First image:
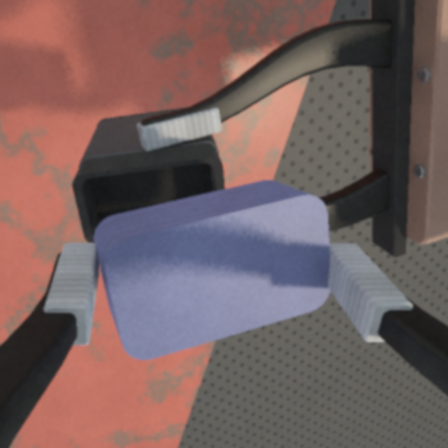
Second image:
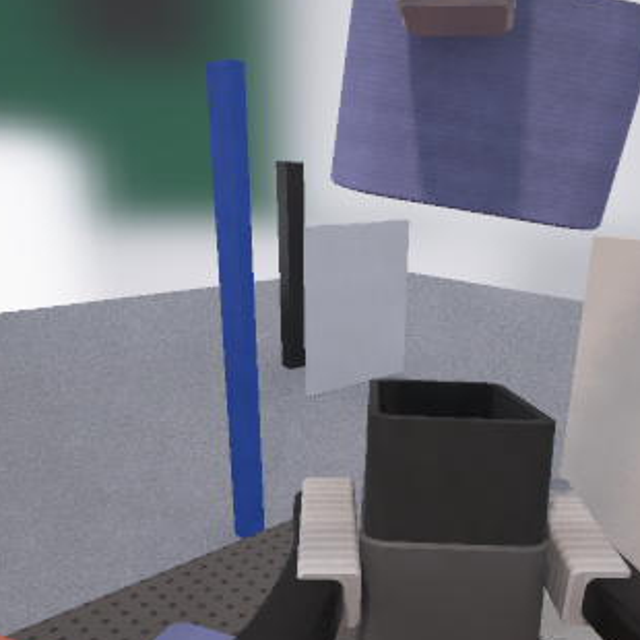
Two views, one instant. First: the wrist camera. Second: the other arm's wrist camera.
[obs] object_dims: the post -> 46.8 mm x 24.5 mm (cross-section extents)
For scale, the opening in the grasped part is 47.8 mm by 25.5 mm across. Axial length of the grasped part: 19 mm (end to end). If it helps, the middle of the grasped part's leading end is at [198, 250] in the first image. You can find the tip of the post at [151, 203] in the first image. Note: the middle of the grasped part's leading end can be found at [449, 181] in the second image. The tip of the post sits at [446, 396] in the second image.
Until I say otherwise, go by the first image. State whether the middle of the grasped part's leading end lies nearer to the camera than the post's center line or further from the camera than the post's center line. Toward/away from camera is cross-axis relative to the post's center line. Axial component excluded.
further
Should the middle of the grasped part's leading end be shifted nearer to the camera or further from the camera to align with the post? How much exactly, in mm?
2 mm nearer
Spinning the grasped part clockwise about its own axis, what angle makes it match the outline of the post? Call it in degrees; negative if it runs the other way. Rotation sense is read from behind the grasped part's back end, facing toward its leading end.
1
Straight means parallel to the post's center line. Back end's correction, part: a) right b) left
b
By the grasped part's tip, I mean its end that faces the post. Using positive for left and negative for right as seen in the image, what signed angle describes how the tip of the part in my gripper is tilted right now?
15°
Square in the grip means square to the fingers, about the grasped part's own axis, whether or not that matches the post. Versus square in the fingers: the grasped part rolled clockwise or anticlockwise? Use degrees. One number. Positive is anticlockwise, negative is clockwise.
11
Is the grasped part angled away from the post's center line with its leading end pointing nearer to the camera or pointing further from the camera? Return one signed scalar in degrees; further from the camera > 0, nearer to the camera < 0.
8
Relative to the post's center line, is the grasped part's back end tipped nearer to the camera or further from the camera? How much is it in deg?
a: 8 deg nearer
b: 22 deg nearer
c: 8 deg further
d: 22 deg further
a
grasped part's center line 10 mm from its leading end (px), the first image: [212, 263]
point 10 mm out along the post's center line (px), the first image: [151, 216]
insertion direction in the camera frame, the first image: [-0.02, -0.45, 0.89]
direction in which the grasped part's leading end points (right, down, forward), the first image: [-0.26, -0.29, 0.92]
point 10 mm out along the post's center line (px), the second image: [450, 332]
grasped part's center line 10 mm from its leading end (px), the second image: [466, 97]
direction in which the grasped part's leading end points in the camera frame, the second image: [-0.16, 0.87, 0.46]
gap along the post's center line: 30 mm
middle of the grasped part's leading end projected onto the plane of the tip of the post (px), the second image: [437, 407]
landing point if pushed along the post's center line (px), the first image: [191, 205]
